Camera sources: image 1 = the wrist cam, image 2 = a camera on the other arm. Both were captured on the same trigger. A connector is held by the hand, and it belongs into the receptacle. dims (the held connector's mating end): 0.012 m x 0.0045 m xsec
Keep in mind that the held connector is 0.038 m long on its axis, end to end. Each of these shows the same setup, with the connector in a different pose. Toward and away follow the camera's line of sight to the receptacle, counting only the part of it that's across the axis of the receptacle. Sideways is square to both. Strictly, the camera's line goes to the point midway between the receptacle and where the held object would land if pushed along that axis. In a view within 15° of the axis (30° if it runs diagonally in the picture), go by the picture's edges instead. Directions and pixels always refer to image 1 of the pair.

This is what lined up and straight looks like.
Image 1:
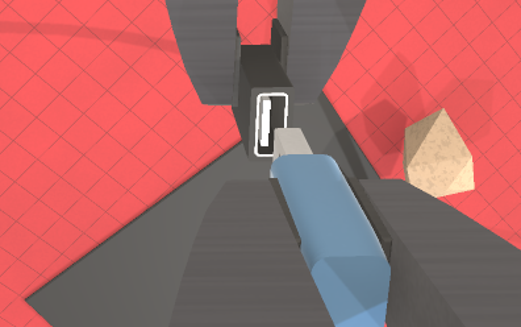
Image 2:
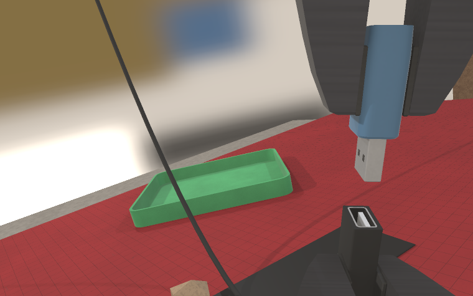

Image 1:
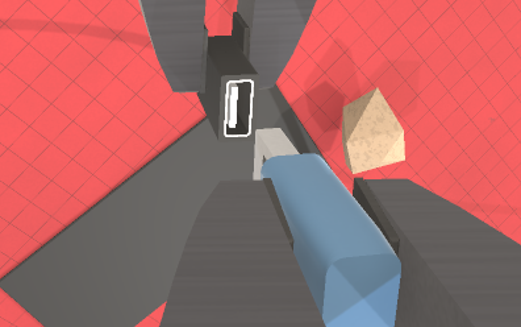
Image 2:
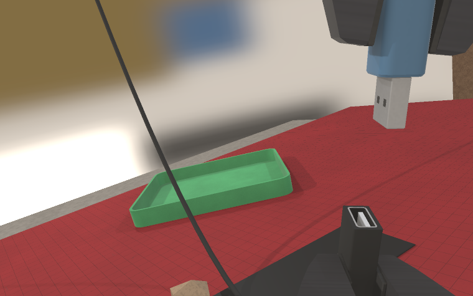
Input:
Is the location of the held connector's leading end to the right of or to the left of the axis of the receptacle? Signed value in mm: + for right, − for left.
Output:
0
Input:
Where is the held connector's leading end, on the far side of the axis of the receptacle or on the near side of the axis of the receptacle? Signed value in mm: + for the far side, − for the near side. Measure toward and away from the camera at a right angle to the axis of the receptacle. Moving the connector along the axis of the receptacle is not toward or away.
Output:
-5
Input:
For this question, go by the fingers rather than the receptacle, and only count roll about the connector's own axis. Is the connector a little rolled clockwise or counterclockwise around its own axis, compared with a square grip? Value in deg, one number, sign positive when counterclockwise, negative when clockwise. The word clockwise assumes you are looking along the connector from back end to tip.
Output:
0
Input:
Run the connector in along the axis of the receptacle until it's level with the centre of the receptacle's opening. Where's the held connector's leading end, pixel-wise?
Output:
[228, 91]

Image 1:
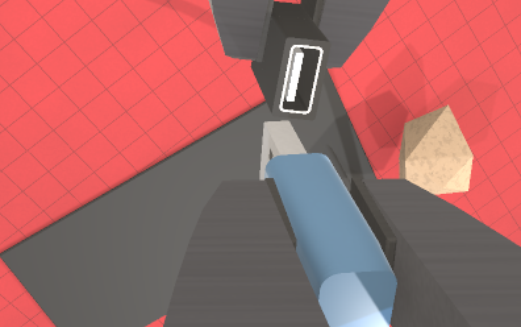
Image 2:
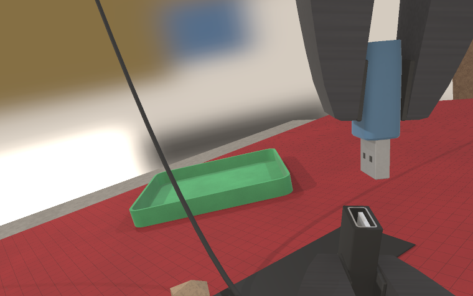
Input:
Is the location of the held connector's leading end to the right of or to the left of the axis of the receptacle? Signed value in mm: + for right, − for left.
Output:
-10
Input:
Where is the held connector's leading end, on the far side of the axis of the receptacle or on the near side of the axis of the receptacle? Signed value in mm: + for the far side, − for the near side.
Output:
+5
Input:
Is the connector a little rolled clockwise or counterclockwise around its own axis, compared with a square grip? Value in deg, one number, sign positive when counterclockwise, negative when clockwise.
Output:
0
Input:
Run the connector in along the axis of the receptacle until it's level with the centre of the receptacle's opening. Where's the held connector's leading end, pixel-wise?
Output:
[263, 124]

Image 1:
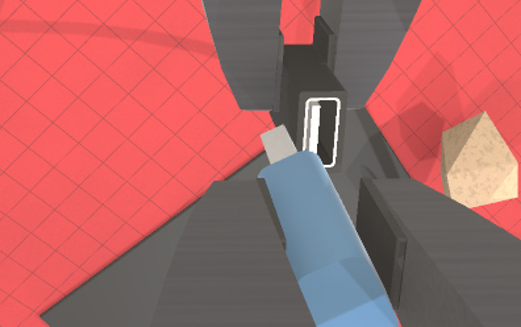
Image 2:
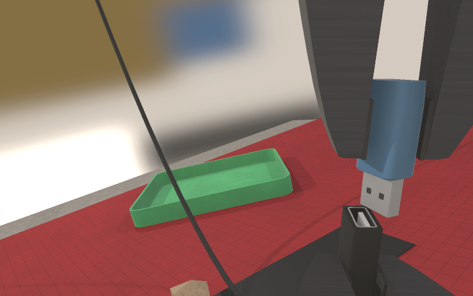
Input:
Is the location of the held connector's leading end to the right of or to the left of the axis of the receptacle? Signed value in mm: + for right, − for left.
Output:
-7
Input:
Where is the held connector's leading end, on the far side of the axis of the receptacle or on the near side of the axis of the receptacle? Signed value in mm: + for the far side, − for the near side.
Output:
+1
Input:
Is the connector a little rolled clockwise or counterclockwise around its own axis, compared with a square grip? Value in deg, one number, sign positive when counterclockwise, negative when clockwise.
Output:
+27
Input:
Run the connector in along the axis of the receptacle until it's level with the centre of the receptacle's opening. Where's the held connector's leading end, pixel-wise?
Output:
[284, 154]
